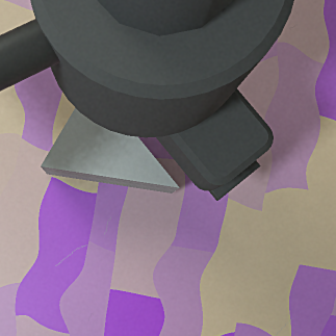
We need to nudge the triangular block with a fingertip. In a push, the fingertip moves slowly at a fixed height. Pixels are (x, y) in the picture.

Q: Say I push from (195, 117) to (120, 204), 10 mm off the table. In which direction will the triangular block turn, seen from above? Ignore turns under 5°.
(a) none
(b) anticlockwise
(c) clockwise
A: c
